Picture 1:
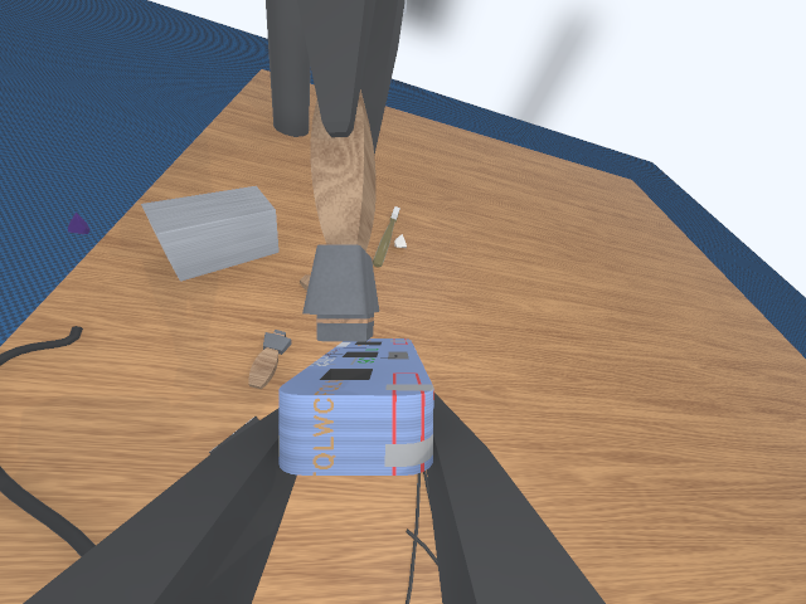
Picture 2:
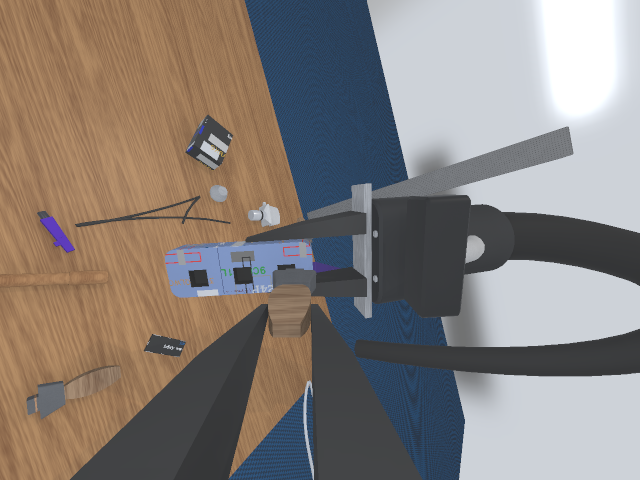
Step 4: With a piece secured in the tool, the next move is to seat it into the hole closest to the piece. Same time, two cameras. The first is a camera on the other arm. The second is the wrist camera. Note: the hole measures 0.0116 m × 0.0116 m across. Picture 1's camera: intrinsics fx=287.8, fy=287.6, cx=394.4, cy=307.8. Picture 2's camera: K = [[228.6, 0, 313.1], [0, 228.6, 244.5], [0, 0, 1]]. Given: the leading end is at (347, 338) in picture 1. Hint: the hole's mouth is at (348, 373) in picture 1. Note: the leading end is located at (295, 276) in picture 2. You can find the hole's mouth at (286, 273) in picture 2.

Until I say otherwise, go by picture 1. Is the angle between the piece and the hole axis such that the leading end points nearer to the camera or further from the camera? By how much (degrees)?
0 deg
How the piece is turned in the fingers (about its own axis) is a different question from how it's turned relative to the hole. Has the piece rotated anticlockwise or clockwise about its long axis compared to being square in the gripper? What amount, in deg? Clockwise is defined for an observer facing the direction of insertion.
0 deg
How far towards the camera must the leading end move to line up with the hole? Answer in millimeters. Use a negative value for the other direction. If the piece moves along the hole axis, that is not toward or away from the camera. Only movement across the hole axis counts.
-6.2
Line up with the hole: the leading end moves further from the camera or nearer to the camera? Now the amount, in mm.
6.2 mm further
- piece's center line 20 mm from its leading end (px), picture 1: (347, 254)
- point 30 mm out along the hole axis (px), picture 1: (348, 258)
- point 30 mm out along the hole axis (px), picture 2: (281, 291)
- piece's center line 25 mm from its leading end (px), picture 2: (292, 293)
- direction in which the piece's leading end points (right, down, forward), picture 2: [-0.02, -0.22, 0.98]
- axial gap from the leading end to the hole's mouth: 9.9 mm
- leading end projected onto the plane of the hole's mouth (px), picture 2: (295, 271)
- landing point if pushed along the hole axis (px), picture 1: (347, 380)
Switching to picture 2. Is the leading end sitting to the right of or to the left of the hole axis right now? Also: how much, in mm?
5.7 mm right
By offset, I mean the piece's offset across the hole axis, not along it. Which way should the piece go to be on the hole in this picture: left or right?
left
